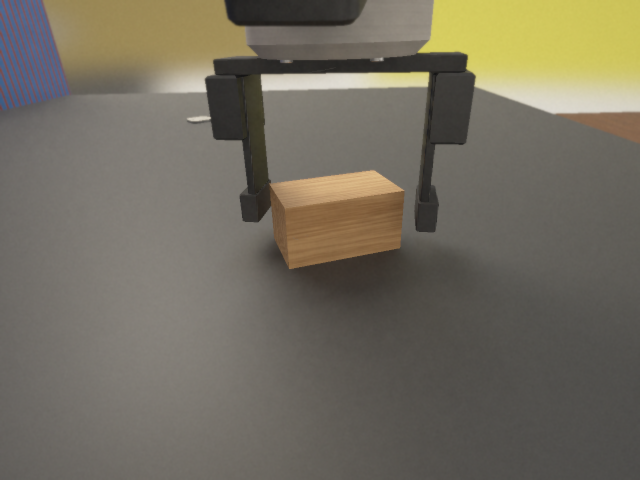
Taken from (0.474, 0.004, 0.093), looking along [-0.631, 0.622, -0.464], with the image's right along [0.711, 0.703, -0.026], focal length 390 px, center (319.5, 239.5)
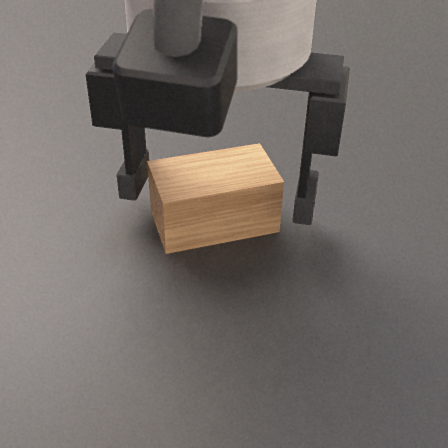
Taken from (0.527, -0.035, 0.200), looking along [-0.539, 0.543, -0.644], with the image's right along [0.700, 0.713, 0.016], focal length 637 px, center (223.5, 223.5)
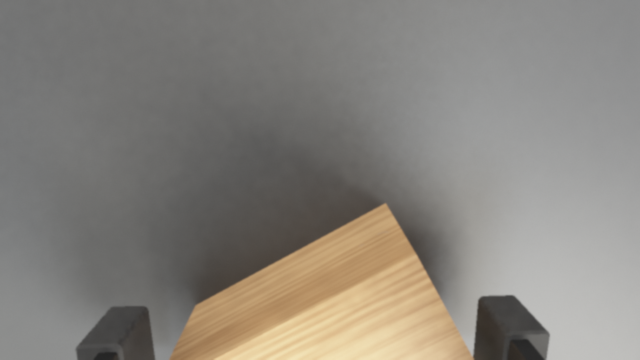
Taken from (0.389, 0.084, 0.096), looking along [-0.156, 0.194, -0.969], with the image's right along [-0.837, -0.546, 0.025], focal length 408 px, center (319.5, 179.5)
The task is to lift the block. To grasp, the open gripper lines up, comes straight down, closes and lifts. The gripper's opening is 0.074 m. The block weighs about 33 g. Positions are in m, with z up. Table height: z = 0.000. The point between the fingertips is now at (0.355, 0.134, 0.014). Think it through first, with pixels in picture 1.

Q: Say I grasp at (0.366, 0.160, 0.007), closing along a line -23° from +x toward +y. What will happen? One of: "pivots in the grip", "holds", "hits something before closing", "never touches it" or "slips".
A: Open fingertips: (355, 195) and (429, 248)
Their height above the table: 0.007 m
Way in: clear.
The fingers overlap it by 0.022 m from their tips.
Width at the pads: 0.032 m
Once gripped, the pads press on it head-on.
Weight: about 33 g
Center of mass: (334, 215), 0.026 m horizontally from the middle of where it's gripped
The pads can hold that.
Answer: holds
